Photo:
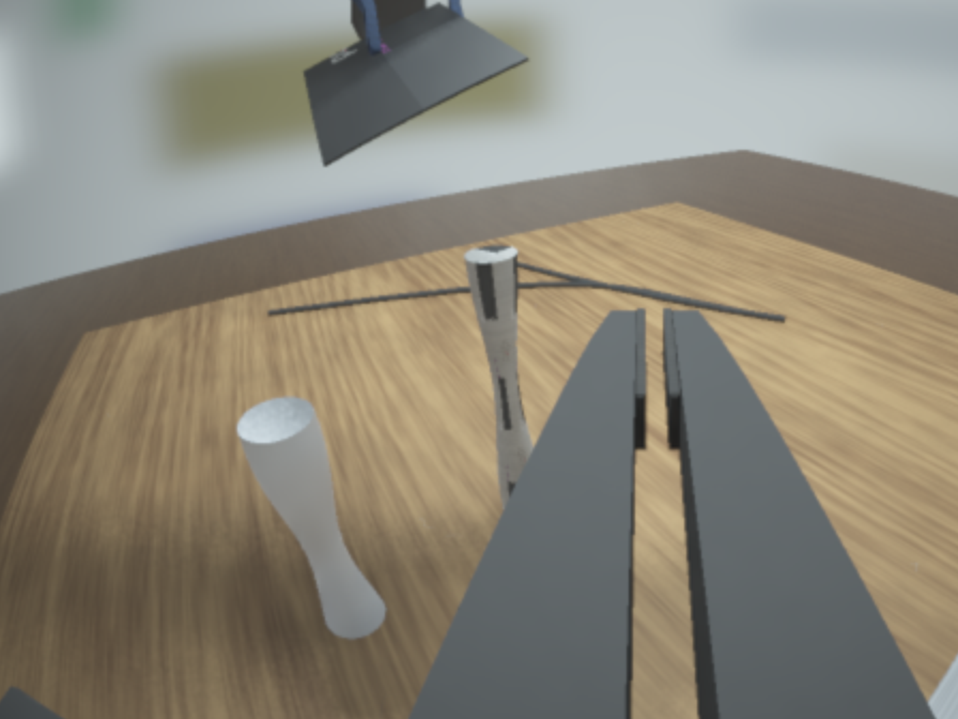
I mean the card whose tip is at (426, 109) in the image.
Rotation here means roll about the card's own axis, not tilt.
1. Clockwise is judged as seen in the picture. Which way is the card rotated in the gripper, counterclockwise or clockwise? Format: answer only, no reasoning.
counterclockwise
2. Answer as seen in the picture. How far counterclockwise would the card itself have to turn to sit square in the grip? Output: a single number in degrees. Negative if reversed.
-22
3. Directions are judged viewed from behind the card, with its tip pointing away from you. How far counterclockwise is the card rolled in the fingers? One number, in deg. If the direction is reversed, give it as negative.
-22
